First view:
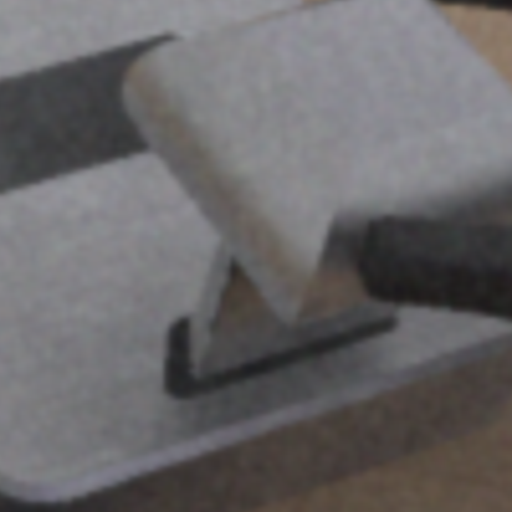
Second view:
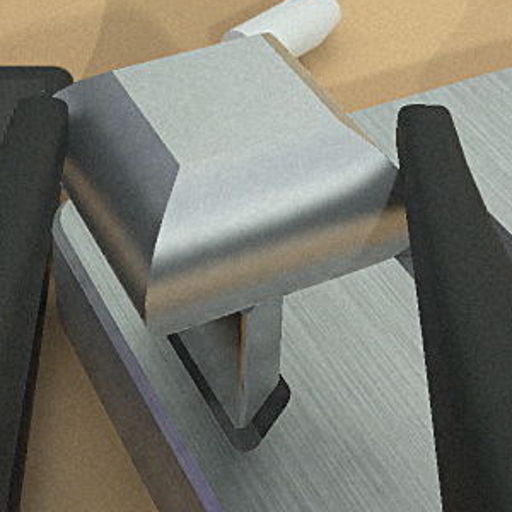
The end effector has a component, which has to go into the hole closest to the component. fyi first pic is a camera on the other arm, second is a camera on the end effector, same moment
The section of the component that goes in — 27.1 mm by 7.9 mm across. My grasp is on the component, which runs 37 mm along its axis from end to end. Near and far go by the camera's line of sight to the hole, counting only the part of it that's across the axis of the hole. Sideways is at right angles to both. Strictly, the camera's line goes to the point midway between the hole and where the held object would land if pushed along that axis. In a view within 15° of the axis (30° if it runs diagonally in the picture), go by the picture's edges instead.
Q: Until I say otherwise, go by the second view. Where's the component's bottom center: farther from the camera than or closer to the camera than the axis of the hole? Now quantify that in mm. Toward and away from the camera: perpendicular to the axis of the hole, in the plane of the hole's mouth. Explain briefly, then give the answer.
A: The second view: bottom at [218, 345], hole at [222, 354]
The first view: bottom at [280, 320], hole at [266, 331]
Let g be the gap along the axis, d the offset away from the second view's camera, and s the offset to the right in the second view
s ≈ -0.5 mm
In the second view it looks 1.1 mm out along the axis: 0.69 g + 0.72 d = 1.1
In the first view it looks 1.6 mm out along the axis: 0.68 g - 0.27 d + 0.68 s = 1.6
Solving: g = 2.5 mm, d = -0.9 mm
Answer: Closer, 0.9 mm
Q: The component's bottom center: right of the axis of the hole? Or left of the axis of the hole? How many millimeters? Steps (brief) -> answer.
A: Bottom at [218, 345], hole at [222, 354]
Gap along the axis ≈ 2.5 mm
Pushed straight in, it lands at [218, 360]
Its miss has a component of 3.8 px left
Scale that way ≈ 8.19 px/mm
Offset = 3.8 / 8.19 = 0.5 mm
Answer: Left, 0.5 mm
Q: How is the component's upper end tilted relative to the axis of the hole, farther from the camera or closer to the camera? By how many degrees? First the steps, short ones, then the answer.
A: If it were straight, the component would be seen about 44° from end-on
It's seen about 44° from end-on
Its upper end leans 44 - 44 = 0°
Answer: 0 degrees
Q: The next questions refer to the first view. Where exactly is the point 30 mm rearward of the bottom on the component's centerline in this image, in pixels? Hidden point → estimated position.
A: [360, 119]
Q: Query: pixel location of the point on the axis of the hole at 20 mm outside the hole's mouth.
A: [315, 204]
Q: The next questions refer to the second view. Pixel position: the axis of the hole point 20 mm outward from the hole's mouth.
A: [224, 230]
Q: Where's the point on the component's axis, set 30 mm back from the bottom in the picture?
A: [221, 148]
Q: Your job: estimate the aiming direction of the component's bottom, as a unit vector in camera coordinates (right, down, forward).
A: [-0.02, 0.85, 0.53]
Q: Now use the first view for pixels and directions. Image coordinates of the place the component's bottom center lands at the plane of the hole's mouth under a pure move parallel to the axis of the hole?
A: [275, 335]
